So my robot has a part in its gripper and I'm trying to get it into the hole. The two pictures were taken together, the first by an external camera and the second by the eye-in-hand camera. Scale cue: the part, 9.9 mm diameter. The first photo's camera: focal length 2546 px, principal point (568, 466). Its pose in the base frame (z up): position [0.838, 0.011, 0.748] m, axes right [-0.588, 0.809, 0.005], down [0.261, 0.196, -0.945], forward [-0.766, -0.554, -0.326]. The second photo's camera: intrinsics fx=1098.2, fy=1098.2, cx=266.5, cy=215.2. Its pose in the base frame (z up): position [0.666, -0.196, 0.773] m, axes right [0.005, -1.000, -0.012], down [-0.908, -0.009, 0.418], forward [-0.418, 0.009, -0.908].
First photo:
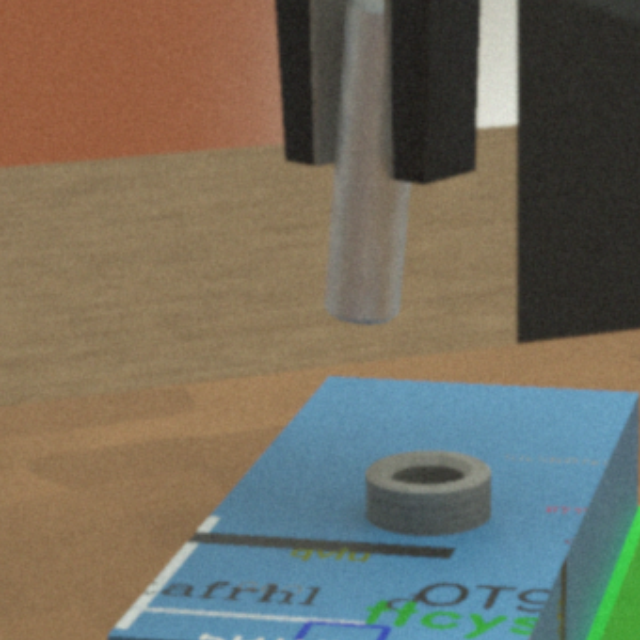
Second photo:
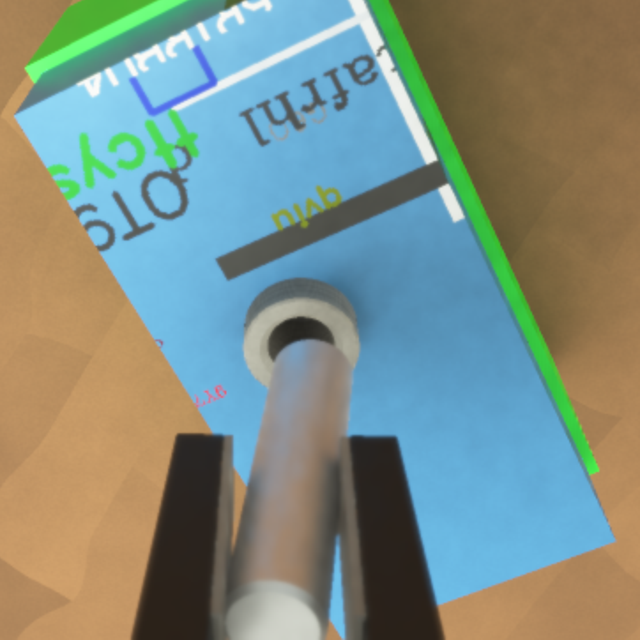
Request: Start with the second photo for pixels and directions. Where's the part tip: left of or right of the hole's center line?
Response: right
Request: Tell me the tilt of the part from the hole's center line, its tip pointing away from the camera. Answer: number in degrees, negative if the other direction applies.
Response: -1
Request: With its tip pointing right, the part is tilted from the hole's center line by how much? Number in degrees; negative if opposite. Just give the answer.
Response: 7
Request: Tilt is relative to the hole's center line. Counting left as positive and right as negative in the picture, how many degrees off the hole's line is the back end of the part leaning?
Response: 7°
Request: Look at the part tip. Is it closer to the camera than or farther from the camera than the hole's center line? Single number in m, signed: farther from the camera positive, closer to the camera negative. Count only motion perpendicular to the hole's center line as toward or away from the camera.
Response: -0.012
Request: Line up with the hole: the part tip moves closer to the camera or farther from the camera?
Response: farther
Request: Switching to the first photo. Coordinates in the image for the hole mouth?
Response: (428, 469)
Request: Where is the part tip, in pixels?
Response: (361, 313)
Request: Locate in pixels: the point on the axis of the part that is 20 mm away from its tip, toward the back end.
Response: (373, 166)
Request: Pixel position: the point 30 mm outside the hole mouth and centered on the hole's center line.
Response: (425, 259)
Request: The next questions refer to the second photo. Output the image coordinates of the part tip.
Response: (313, 370)
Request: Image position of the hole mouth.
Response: (301, 350)
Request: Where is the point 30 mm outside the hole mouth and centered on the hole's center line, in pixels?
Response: (305, 477)
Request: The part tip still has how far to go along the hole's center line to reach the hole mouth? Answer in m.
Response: 0.025 m
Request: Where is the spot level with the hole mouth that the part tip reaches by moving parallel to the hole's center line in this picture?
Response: (308, 275)
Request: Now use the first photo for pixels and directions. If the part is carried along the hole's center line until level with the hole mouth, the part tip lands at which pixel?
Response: (365, 492)
